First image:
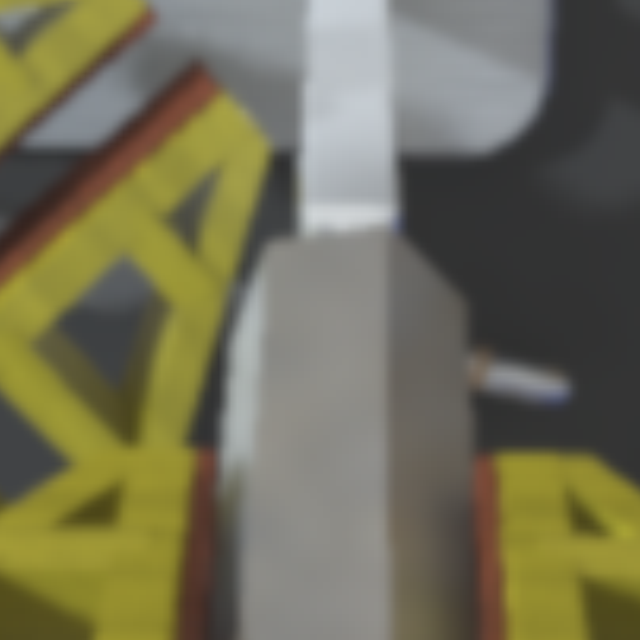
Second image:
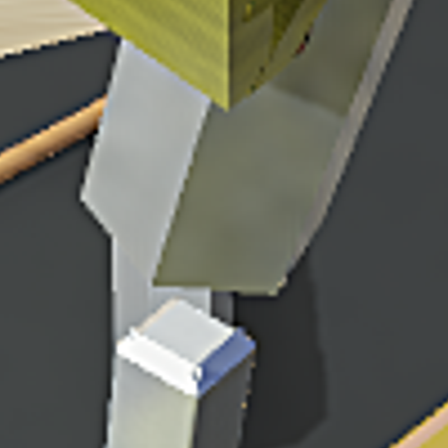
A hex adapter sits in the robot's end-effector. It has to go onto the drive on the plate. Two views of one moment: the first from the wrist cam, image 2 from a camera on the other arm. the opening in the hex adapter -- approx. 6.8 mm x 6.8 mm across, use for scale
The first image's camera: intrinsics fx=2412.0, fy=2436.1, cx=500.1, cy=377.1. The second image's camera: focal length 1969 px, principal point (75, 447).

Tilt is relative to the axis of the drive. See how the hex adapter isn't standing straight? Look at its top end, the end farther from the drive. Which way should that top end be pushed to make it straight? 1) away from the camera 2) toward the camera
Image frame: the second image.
1
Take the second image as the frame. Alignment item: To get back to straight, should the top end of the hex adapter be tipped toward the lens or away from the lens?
The top end should be tipped 5.4° away from the lens.
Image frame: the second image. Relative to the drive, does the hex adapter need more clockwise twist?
Yes.
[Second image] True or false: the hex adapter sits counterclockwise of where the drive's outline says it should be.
True.
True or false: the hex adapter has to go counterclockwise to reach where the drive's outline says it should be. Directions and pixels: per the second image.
False.
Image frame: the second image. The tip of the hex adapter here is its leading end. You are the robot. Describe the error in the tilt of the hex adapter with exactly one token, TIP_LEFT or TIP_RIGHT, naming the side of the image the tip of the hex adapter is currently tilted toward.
TIP_LEFT
